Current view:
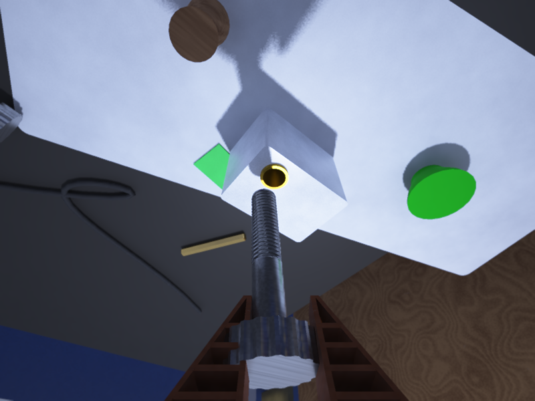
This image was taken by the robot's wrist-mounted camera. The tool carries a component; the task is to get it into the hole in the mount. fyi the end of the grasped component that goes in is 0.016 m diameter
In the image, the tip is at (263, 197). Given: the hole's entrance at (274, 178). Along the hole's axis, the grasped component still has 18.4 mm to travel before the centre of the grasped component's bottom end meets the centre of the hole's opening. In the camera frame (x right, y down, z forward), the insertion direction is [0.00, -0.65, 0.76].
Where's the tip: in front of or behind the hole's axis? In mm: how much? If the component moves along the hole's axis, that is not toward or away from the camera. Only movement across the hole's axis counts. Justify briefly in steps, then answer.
Tip at (263, 197), hole at (274, 178)
Gap along the axis ≈ 18.4 mm
Pushed straight in, it lands at (264, 180)
Its miss has a component of 2.6 px away from the viewer
Scale that way ≈ 1.17 px/mm
Offset = 2.6 / 1.17 = 2.2 mm
Answer: Behind, 2.2 mm

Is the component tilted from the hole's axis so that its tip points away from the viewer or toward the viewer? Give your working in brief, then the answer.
If it were straight, the component would be seen about 39° from end-on
It's seen about 41° from end-on
Its tail end leans 41 - 39 = 2° away from the viewer, so its tip points toward the viewer
Answer: Toward

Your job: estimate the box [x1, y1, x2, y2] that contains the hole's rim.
[262, 168, 286, 187]

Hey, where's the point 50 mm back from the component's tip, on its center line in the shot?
(266, 260)

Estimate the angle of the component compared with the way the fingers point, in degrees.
12 deg

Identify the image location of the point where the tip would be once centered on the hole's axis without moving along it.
(274, 194)

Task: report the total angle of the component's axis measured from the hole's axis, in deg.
4 deg
